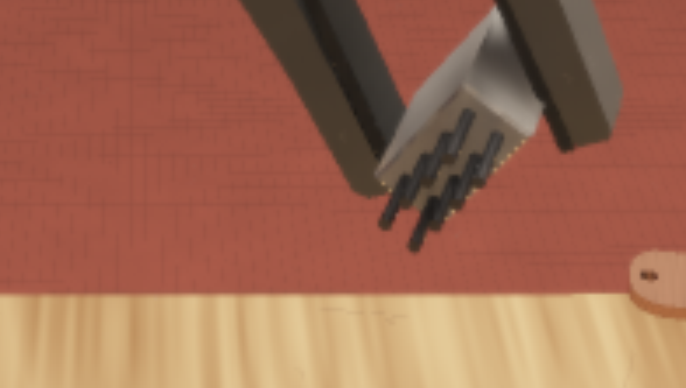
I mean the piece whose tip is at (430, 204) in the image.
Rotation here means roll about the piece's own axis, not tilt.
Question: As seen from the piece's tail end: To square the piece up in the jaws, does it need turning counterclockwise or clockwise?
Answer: Counterclockwise
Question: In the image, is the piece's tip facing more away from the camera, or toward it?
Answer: Toward
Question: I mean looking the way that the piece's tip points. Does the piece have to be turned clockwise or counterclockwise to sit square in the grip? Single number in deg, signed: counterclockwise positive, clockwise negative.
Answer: 30
